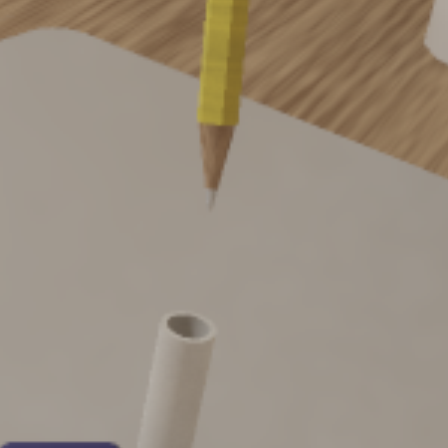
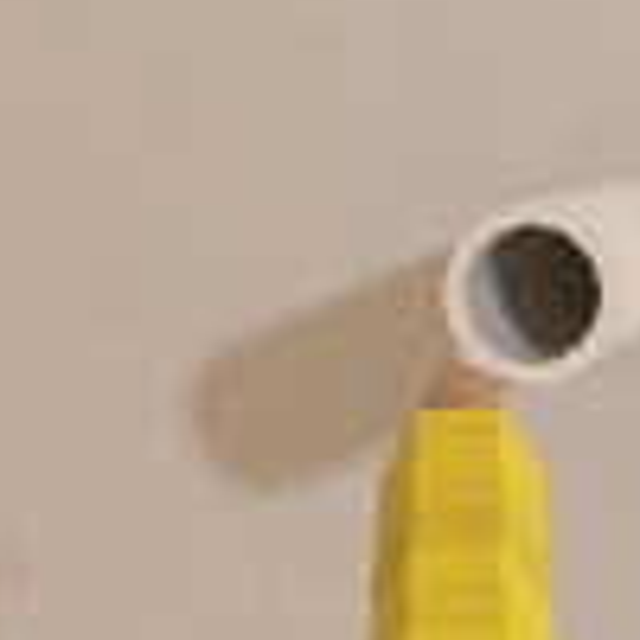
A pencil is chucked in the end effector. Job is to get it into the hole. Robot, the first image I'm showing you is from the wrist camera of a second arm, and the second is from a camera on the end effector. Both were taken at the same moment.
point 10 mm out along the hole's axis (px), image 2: (503, 307)

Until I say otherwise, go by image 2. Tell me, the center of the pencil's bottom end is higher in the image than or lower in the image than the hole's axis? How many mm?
lower, 1 mm

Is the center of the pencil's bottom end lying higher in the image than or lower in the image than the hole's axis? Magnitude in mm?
lower, 1 mm
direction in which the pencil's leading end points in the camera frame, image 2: [0.00, -0.43, 0.90]
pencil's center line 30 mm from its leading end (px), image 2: (460, 578)
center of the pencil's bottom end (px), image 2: (461, 354)
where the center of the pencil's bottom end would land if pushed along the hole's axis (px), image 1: (187, 322)

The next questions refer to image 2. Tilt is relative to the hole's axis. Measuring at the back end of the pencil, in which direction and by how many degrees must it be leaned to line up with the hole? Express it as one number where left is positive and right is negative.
+11°
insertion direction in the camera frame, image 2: [0.20, -0.18, 0.96]
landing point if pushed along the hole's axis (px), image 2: (544, 314)
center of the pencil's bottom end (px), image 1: (209, 210)

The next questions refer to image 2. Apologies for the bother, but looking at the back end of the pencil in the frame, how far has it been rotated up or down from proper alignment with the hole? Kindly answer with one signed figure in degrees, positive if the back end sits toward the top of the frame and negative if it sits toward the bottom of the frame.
-15°

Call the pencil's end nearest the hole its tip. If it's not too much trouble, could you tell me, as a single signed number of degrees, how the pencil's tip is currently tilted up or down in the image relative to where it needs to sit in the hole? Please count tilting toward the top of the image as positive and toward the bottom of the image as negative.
+15°
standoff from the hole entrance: 26 mm
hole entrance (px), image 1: (188, 326)
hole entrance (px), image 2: (532, 294)
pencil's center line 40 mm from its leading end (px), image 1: (227, 5)
